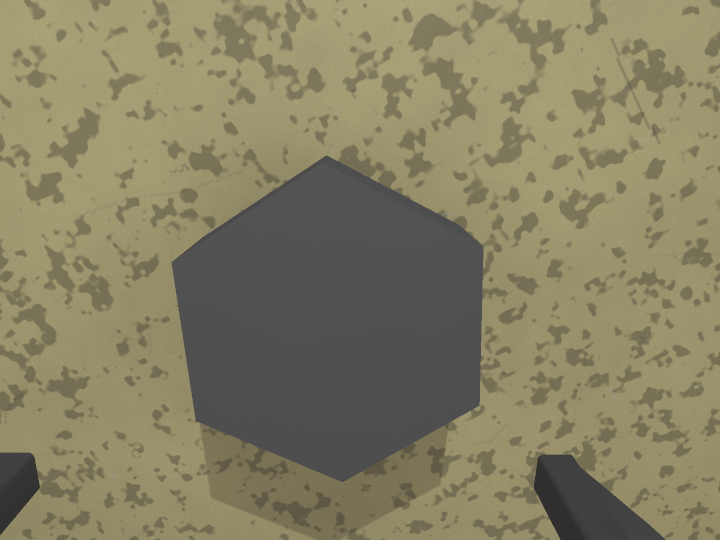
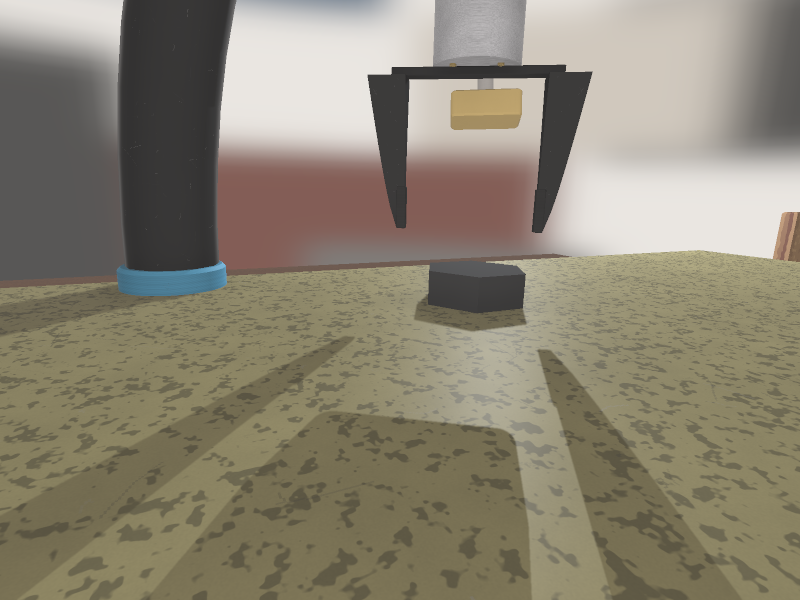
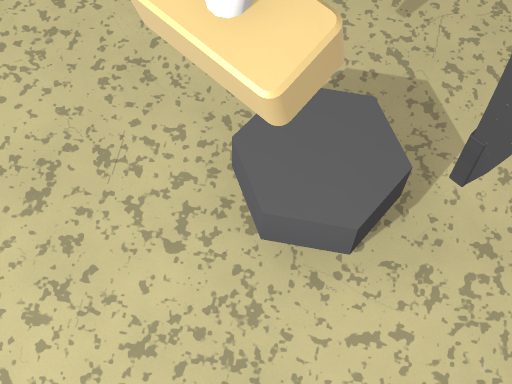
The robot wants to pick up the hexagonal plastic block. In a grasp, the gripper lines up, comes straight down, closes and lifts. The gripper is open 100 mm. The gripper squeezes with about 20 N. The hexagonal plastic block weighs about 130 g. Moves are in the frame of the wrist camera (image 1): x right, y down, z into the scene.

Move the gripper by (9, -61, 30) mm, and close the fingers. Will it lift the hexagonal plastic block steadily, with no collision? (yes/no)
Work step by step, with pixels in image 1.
Open fingertips: (145, 189) and (528, 197)
Their height above the table: 15 mm
Way in: clear.
The fingers overlap it by 13 mm from their tips.
They meet a corner or a slope.
That's too steep for friction to hold.
Answer: no

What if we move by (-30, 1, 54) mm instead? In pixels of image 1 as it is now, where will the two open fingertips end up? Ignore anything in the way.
(52, 404) and (380, 406)
